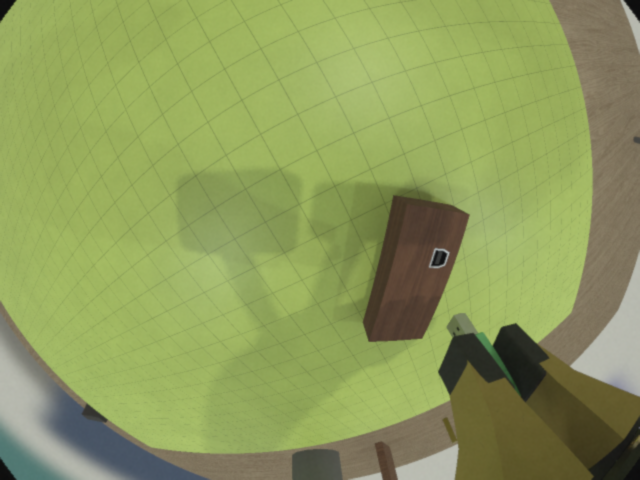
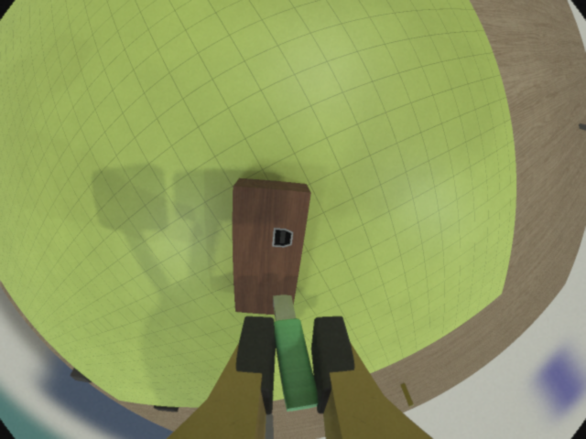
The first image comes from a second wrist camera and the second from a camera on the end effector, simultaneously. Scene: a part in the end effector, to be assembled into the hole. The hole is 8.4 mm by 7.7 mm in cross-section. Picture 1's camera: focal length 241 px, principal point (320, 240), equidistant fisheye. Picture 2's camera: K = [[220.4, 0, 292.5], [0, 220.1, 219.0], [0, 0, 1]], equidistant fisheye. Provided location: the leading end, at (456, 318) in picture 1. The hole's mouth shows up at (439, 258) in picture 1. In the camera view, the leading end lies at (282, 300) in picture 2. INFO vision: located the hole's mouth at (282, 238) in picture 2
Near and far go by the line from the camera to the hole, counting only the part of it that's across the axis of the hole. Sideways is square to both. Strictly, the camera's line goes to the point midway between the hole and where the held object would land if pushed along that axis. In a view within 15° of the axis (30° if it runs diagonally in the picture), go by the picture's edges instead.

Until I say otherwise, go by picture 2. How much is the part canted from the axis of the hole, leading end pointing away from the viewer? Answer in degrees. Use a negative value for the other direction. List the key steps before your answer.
Leading end at (282, 300)
30 mm back along its center line: (295, 370)
If it were straight, that would be at (285, 364)
The difference has a component of 8.4 px away from the viewer
At about 1.39 px/mm, that's 8.4 / 1.39 = 6.0 mm
Its tail end leans asin(6.0 / 30) = 12° that way, so its leading end points toward the viewer
=> -12
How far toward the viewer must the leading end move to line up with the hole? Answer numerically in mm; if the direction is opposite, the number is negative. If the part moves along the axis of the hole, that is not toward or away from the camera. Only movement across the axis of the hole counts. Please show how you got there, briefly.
Picture 2: leading end at (282, 300), hole at (282, 238)
Picture 1: leading end at (456, 318), hole at (439, 258)
Let g be the gap along the axis, d the offset away from picture 2's camera, and s the offset to the right in picture 2
s ≈ -1.5 mm
In picture 2 it looks 25.3 mm out along the axis: 0.47 g + 0.88 d + 0.01 s = 25.3
In picture 1 it looks 23.3 mm out along the axis: 0.67 g + 0.46 d + 0.58 s = 23.3
Solving: g = 25.8 mm, d = 15.0 mm
=> 15.0
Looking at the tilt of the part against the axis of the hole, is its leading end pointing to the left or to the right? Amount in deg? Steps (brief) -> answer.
Leading end at (282, 300)
30 mm back along its center line: (295, 370)
If it were straight, that would be at (285, 364)
The difference has a component of 9.4 px to the right
At about 3.16 px/mm, that's 9.4 / 3.16 = 3.0 mm
Its tail end leans asin(3.0 / 30) = 6° that way, so its leading end points to the left
=> 6 deg left
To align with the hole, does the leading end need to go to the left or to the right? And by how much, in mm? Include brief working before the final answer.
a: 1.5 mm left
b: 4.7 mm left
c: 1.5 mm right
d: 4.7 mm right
Leading end at (282, 300), hole at (282, 238)
Gap along the axis ≈ 25.8 mm
Pushed straight in, it lands at (280, 264)
Its miss has a component of 3.1 px to the left
Scale that way ≈ 2.07 px/mm
Offset = 3.1 / 2.07 = 1.5 mm
=> c
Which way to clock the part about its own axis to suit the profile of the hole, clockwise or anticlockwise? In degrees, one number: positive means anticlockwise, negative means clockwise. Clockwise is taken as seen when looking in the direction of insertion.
-5
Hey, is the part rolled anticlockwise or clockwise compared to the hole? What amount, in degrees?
5 deg anticlockwise
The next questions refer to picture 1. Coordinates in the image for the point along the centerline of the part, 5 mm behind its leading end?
(461, 328)
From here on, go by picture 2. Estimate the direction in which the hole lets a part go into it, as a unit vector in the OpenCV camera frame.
[-0.07, -0.39, 0.92]
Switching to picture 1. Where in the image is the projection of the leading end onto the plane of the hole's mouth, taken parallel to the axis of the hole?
(430, 285)
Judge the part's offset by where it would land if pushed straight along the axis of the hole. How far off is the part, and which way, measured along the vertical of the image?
11.9 mm toward the bottom
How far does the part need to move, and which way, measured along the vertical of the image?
11.9 mm toward the top
